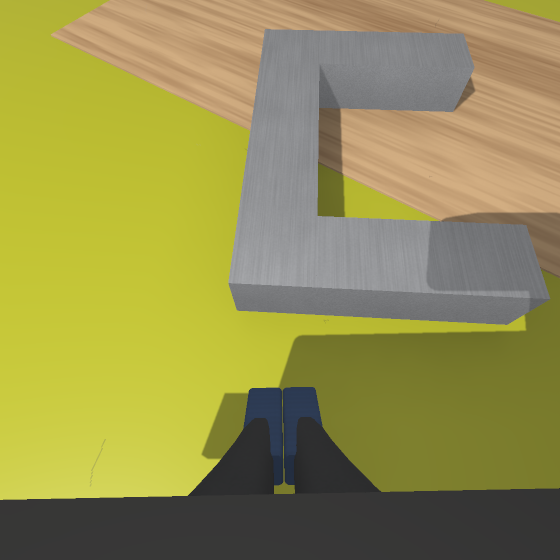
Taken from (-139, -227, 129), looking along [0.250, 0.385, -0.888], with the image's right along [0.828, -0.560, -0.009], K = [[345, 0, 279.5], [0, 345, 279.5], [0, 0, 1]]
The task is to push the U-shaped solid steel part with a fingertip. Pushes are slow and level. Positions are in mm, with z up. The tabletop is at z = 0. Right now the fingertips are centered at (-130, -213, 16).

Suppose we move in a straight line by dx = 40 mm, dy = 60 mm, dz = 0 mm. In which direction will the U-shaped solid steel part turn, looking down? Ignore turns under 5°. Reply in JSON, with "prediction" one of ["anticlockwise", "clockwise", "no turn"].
{"prediction": "clockwise"}

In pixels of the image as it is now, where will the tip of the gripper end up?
(281, 215)
